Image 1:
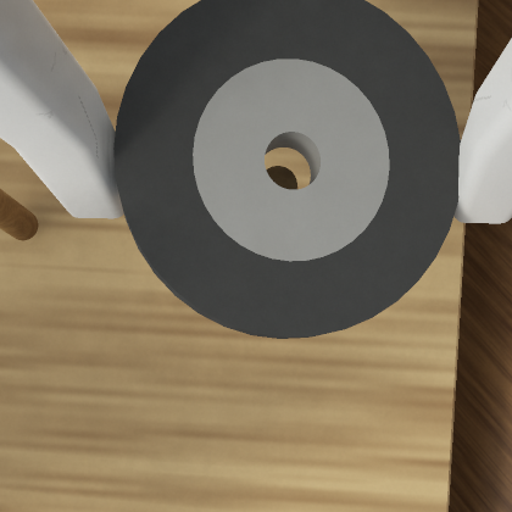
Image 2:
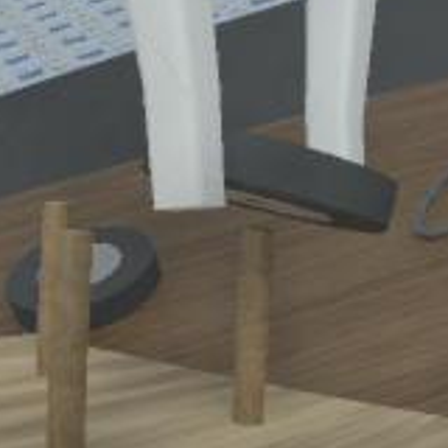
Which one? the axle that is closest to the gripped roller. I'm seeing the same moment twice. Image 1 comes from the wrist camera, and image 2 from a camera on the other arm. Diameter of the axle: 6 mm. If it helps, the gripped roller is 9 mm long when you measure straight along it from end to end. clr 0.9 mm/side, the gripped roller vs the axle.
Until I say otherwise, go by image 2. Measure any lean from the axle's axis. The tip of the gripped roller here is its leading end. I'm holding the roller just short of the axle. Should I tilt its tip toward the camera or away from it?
Away from the camera.
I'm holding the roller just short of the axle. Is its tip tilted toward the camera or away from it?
Toward the camera.
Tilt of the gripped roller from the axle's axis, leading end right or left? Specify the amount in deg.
9° left
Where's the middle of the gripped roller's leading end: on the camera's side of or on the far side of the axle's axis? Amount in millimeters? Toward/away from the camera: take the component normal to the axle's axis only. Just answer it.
1.2 mm to the far side
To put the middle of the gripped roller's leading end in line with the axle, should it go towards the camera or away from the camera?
Towards
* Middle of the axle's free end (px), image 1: [277, 185]
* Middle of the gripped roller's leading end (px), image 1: [284, 174]
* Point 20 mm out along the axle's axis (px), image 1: [268, 142]
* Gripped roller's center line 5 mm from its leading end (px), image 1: [288, 167]
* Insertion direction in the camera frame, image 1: [0.03, 0.01, 1.00]
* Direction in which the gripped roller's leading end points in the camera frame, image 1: [-0.15, -0.08, 0.99]
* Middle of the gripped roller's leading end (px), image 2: [263, 203]
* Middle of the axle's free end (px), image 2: [259, 228]
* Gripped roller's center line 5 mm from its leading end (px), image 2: [270, 177]
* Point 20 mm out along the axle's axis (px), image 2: [268, 122]
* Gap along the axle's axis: 4.8 mm
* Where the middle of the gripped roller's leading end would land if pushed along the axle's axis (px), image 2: [261, 228]
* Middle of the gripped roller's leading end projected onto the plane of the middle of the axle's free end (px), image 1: [286, 183]
